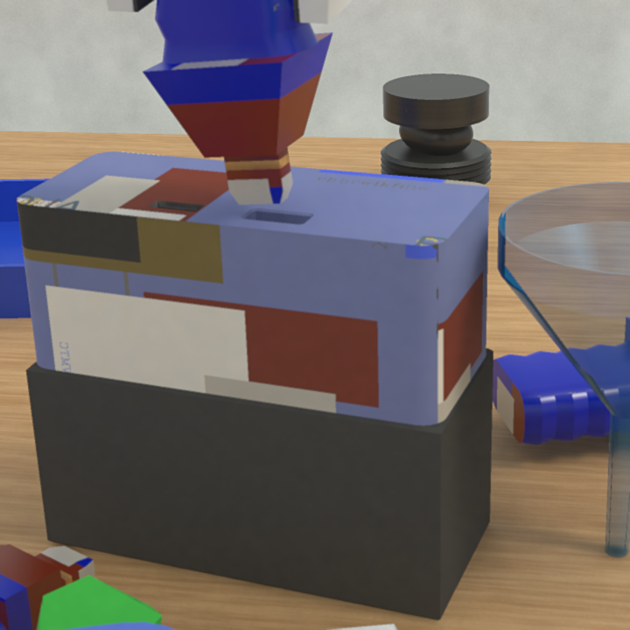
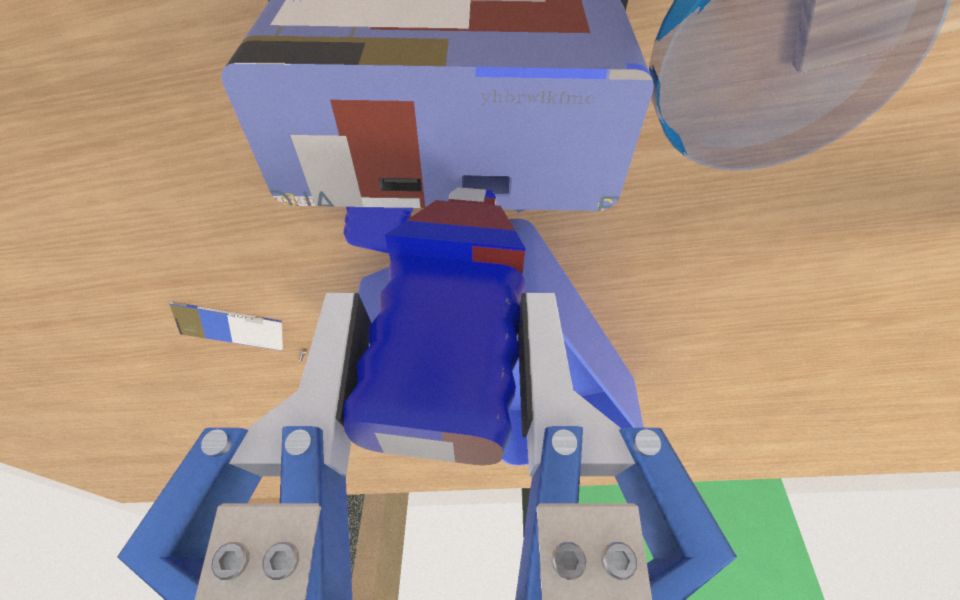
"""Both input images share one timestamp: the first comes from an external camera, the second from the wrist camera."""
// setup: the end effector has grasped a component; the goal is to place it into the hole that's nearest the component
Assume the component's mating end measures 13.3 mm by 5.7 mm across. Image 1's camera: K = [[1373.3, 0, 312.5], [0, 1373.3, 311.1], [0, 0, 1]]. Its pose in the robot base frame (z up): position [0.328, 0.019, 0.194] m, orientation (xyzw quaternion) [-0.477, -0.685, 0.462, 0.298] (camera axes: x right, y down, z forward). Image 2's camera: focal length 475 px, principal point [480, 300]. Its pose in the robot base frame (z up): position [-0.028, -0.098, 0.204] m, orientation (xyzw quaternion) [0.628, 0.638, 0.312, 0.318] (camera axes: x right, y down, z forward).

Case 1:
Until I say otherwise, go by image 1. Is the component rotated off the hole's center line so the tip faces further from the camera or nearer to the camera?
Nearer
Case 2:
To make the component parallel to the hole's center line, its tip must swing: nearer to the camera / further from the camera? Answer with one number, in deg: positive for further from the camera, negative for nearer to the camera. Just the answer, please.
+3
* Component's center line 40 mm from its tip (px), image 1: [234, 20]
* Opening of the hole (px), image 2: [485, 186]
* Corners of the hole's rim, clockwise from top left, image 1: [241, 217], [253, 208], [312, 214], [301, 224]
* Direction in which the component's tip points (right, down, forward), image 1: [0.14, 0.93, 0.35]
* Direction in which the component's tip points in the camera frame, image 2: [0.13, -0.79, 0.60]
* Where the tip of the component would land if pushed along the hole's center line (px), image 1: [263, 215]
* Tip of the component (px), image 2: [474, 194]
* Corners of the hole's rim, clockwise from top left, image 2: [460, 176], [510, 177], [509, 195], [461, 194]
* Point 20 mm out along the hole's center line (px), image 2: [484, 234]
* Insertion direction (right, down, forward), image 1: [0.03, 0.92, 0.39]
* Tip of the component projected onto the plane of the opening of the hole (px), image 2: [475, 187]
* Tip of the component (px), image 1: [263, 201]
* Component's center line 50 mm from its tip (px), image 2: [445, 339]
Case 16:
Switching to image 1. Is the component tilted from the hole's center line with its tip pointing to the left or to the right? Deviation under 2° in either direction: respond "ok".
Right
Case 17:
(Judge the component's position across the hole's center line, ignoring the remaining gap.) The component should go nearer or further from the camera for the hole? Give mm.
Nearer, 1 mm.
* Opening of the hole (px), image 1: [277, 216]
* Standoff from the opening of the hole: 3 mm
